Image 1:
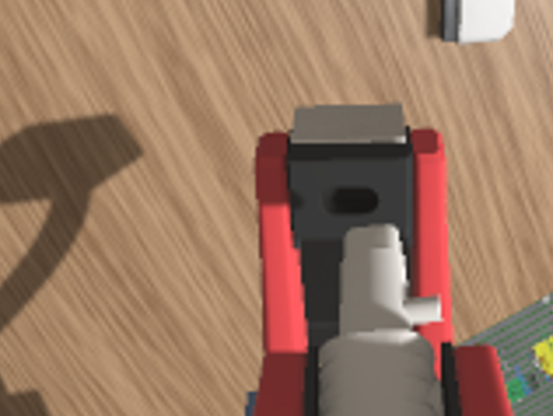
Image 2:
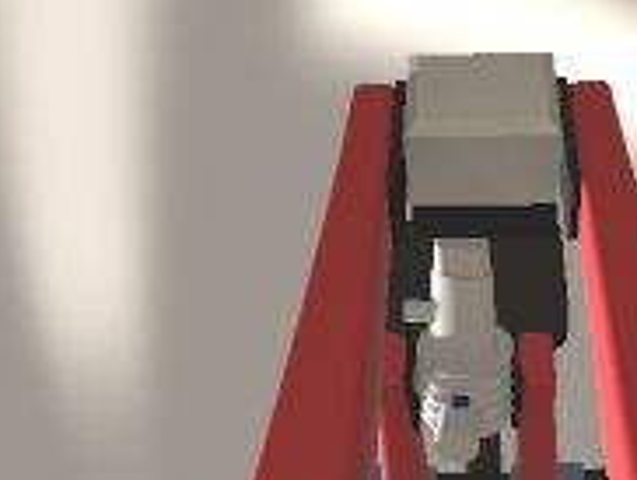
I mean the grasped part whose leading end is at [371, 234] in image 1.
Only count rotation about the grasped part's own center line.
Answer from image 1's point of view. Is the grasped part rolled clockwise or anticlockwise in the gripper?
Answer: anticlockwise
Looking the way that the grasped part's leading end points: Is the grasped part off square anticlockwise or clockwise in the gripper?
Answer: anticlockwise
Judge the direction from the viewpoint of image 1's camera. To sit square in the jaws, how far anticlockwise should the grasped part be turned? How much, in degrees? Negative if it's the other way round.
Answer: -6.9
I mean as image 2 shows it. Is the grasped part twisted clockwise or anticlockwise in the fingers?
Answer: clockwise
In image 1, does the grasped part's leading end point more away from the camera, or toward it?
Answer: away
